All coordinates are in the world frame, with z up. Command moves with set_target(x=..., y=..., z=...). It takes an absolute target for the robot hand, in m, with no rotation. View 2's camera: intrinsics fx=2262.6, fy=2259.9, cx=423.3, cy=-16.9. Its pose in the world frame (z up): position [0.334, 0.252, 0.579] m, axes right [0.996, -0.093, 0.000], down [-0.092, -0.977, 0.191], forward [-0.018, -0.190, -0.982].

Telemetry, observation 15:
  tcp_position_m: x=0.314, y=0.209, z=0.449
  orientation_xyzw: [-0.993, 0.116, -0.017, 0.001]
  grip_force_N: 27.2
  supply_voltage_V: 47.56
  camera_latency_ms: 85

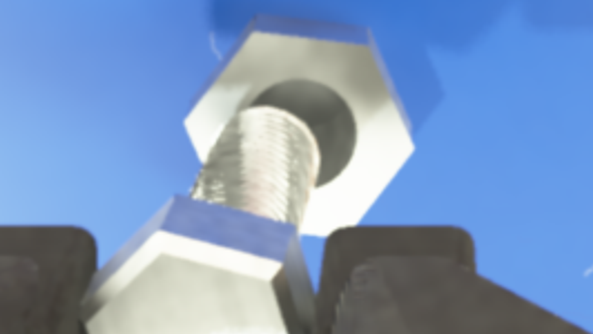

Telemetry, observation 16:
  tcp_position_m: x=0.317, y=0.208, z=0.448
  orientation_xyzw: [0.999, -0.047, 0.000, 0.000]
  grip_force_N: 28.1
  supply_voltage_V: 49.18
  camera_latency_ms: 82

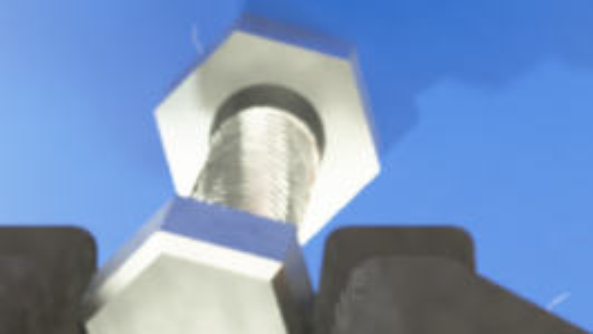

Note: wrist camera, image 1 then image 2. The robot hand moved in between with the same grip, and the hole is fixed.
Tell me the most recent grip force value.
28.1 N
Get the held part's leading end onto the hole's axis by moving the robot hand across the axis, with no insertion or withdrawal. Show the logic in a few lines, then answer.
Now at x=0.317, y=0.208, z=0.448
Move by x=0.000, y=0.001, z=0.000
x: 0.317 + 0.000 = 0.317
y: 0.208 + 0.001 = 0.209
z: 0.448 + 0.000 = 0.448
So: set_target(x=0.317, y=0.209, z=0.448)
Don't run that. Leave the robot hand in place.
set_target(x=0.317, y=0.208, z=0.448)
